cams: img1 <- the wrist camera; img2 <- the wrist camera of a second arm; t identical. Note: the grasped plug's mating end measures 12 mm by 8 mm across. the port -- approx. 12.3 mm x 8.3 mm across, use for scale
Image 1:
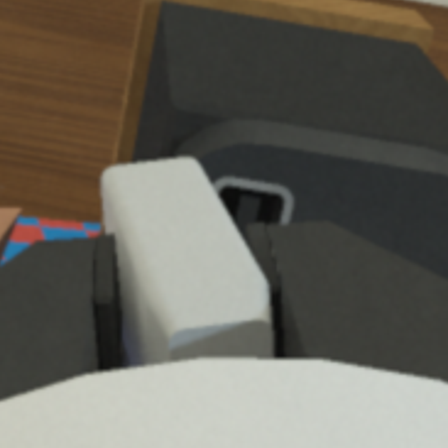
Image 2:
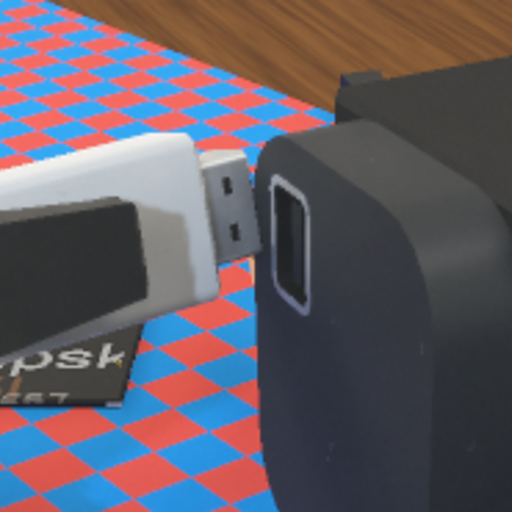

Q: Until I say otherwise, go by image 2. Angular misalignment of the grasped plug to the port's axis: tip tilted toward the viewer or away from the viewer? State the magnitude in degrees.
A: 8.0 deg away
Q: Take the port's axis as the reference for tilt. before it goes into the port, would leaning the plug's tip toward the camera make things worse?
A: no
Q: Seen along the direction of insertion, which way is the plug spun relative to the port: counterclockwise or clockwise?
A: It's spun counterclockwise.
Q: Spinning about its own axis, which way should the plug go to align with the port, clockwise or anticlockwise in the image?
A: It should go clockwise.
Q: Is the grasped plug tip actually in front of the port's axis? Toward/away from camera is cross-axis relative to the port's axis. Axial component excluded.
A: no
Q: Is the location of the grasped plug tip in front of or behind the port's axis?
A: behind
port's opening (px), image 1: [243, 235]
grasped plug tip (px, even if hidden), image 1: [145, 212]
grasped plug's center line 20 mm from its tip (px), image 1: [173, 279]
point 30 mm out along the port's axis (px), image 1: [265, 339]
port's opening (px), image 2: [290, 245]
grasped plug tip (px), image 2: [238, 201]
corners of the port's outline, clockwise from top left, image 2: [274, 180], [305, 204], [307, 310], [276, 284]
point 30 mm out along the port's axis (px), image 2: [38, 298]
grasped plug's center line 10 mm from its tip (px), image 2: [165, 221]
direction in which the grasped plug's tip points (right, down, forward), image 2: [0.86, -0.35, 0.38]
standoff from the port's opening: 0.9 mm
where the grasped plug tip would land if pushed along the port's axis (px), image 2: [245, 199]
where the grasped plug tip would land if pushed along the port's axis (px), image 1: [145, 209]
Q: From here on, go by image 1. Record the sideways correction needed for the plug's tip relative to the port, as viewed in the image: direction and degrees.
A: Right, 8.4°
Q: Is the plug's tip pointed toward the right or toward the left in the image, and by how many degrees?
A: Toward the left, 8.4°
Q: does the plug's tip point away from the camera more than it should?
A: no
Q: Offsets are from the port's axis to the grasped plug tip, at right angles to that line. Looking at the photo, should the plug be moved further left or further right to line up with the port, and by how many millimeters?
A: Further right, 11.8 mm
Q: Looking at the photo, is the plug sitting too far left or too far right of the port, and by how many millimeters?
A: Too far left, 11.8 mm
